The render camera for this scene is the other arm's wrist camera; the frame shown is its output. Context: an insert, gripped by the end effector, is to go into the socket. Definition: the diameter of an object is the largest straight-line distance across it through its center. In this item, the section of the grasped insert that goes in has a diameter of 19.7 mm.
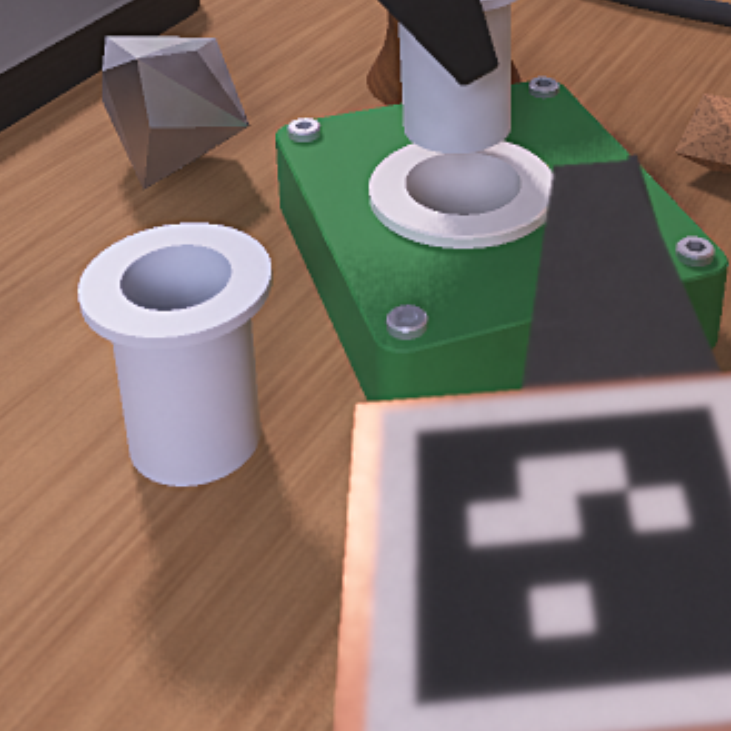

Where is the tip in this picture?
(457, 125)

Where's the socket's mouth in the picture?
(463, 182)

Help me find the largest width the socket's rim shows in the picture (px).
116 px

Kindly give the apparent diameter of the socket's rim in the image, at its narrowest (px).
63 px

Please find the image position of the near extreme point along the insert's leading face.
(457, 153)

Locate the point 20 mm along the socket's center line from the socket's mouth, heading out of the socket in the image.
(464, 84)

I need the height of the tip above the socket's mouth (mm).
7 mm

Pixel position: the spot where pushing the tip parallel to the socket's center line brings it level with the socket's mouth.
(457, 158)

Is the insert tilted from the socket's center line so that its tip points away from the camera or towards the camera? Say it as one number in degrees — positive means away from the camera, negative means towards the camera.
0

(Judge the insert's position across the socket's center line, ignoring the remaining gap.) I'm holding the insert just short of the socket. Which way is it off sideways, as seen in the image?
Left.

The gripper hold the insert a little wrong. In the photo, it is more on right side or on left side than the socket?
Left side

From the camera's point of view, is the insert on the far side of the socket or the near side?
The far side
